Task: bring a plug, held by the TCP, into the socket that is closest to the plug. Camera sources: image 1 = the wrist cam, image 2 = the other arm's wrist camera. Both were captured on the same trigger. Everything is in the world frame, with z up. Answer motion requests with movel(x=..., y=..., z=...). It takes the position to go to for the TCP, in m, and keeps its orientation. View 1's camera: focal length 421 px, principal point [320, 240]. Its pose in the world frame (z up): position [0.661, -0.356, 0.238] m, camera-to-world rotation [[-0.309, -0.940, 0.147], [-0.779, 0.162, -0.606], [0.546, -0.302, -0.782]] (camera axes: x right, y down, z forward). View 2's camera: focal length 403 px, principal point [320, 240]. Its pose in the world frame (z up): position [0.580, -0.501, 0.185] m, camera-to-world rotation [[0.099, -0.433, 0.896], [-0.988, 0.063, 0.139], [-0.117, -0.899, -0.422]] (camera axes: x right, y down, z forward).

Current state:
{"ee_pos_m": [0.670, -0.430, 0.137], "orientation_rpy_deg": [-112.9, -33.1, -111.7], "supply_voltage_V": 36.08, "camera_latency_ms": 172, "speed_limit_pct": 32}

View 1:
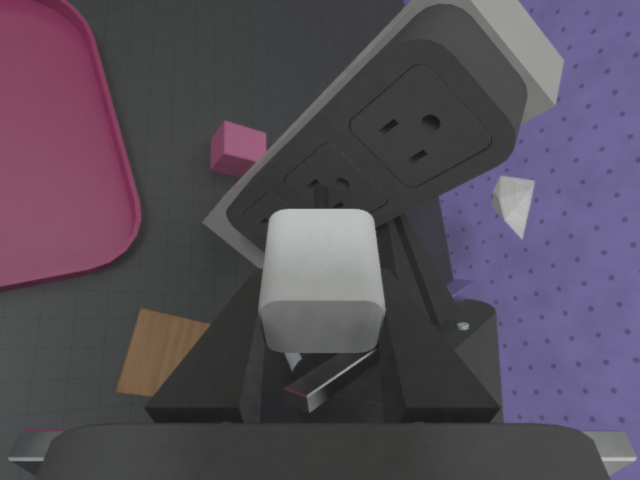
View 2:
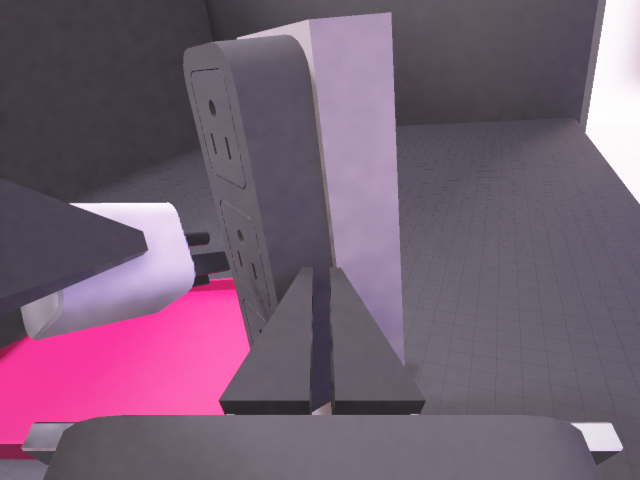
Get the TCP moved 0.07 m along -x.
movel(x=0.600, y=-0.430, z=0.137)
